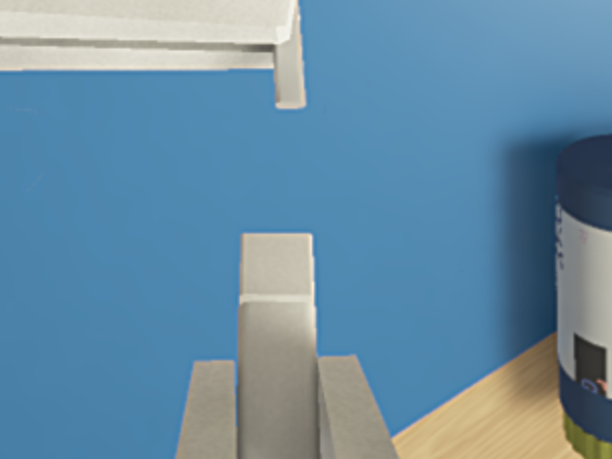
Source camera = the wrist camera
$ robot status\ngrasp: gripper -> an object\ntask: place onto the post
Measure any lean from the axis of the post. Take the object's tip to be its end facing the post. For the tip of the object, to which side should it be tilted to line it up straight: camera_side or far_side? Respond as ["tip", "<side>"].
["tip", "camera_side"]
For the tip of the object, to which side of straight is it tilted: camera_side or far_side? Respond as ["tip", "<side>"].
["tip", "far_side"]
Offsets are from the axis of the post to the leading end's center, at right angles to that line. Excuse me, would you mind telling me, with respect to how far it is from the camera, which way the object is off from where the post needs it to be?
Too near the camera
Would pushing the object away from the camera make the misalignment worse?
No
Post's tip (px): [290, 104]
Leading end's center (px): [275, 246]
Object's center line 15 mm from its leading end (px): [276, 348]
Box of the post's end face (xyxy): [275, 101, 305, 108]
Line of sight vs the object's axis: 59 deg
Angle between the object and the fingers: 39 deg
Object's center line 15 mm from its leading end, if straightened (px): [280, 354]
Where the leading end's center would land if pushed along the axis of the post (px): [266, 69]
